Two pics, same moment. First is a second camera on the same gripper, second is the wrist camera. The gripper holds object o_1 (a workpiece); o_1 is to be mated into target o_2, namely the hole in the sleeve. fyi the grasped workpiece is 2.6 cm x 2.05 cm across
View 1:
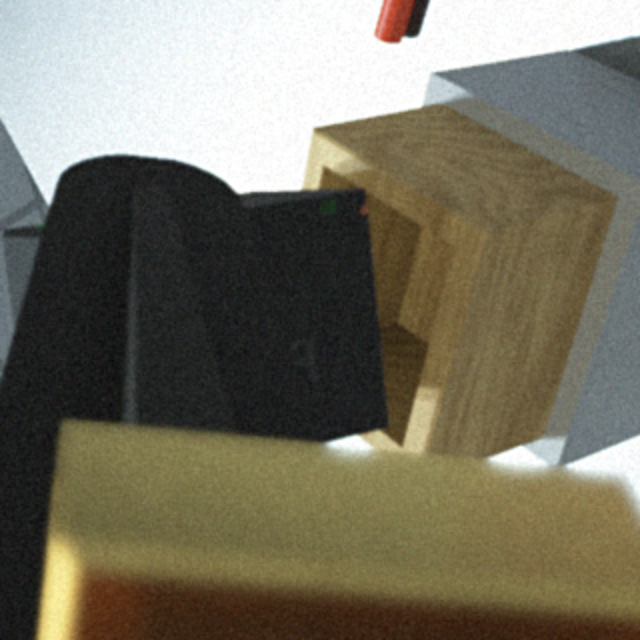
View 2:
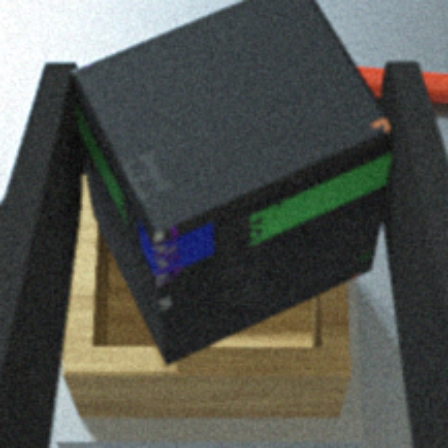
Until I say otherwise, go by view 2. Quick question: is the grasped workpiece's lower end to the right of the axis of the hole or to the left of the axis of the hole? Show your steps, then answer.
Leading end at (230,245), hole at (207,259)
Gap along the axis ≈ 7.7 mm
Pushed straight in, it lands at (230,266)
Its miss has a component of 23.2 px right
Scale that way ≈ 8.26 px/mm
Offset = 23.2 / 8.26 = 2.8 mm
Answer: Right

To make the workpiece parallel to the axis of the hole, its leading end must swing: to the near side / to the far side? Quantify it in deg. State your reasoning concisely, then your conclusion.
If it were straight, the workpiece would be seen about 19° from end-on
It's seen about 24° from end-on
Its back end leans 24 - 19 = 5° to the far side, so its leading end points to the near side
Answer: Far side, 5°

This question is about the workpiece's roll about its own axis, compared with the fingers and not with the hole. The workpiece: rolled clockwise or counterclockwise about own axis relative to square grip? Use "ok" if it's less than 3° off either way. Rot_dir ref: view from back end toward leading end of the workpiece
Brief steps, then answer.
Across its leading end, its midline runs from (134,288) to (324,202)
Square in the fingers, that would run from (124,245) to (336,245)
So it's rolled about 26° counterclockwise
Answer: Counterclockwise

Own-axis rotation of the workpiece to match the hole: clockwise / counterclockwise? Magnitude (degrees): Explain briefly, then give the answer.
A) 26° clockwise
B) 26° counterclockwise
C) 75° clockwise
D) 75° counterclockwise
Across its leading end, its midline runs from (134,288) to (324,202)
Matched to the hole, that would run from (124,245) to (336,245)
So it's rolled about 26° counterclockwise
Answer: A

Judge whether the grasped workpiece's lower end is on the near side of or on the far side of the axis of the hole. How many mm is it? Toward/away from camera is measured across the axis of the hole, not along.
Near side, 1.0 mm

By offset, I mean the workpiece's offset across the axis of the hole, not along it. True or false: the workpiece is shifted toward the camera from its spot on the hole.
True
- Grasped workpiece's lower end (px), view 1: (323,302)
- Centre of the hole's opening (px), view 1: (362,305)
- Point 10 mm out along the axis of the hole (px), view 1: (298,323)
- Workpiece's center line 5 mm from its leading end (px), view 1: (287,309)
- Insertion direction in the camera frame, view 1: [0.82, -0.20, 0.54]
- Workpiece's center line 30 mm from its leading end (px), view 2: (230,120)
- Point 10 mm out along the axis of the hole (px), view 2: (206,230)
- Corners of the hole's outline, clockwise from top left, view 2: (99,176), (317,176), (321,346), (91,346)
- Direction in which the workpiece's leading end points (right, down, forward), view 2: [0.00, 0.51, 0.86]
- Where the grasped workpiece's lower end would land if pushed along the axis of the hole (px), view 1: (372,288)
